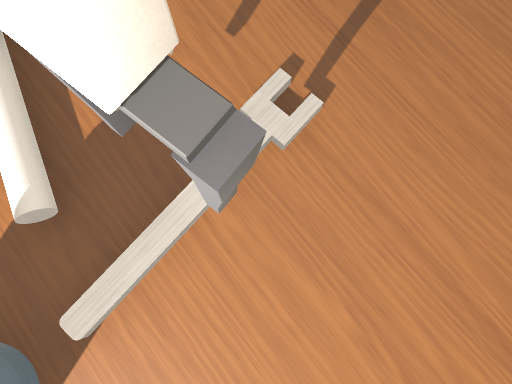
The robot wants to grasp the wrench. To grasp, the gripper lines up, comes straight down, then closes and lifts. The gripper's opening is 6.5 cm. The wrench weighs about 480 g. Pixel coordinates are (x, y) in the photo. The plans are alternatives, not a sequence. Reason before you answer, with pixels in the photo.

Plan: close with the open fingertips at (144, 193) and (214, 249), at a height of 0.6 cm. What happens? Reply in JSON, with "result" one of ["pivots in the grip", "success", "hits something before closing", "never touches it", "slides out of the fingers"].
Way in: clear.
The fingers overlap it by 0.6 cm from their tips.
Width at the pads: 2.0 cm
Once gripped, the pads press on it head-on.
Weight: about 480 g
Center of mass: (204, 189), 2.9 cm horizontally from the middle of where it's gripped
The pads can hold that.
Answer: {"result": "success"}

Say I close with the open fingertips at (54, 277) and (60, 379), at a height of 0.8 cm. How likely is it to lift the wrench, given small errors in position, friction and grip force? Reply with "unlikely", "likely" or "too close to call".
Way in: clear.
The fingers overlap it by 0.4 cm from their tips.
They meet a corner or a slope.
That's too steep for friction to hold.
Answer: unlikely

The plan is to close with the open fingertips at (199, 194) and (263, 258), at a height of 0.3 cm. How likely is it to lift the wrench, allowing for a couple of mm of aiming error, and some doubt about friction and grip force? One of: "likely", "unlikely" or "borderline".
Way in: a finger hits the wrench at (181, 191).
Answer: unlikely

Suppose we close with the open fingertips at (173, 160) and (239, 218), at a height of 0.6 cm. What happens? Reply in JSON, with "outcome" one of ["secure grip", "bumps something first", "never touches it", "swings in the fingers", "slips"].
Way in: clear.
The fingers overlap it by 0.5 cm from their tips.
Width at the pads: 1.9 cm
Once gripped, the pads press on it head-on.
Weight: about 480 g
Center of mass: (204, 189), 0.1 cm horizontally from the middle of where it's gripped
The pads can hold that.
Answer: {"outcome": "secure grip"}
